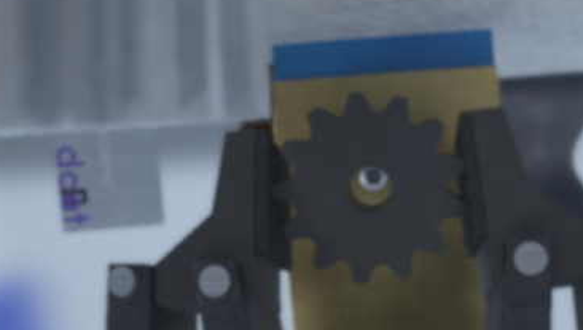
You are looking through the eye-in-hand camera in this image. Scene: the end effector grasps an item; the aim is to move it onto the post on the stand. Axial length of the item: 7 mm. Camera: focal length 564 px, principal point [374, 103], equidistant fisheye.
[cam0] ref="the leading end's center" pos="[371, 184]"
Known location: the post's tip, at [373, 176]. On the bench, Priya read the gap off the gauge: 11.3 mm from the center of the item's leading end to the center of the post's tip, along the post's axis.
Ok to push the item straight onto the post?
Yes. It's lined up and straight, so guide it straight on.
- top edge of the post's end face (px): [373, 168]
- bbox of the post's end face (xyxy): [364, 168, 381, 185]
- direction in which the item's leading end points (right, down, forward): [0.05, 0.02, 1.00]
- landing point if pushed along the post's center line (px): [374, 176]
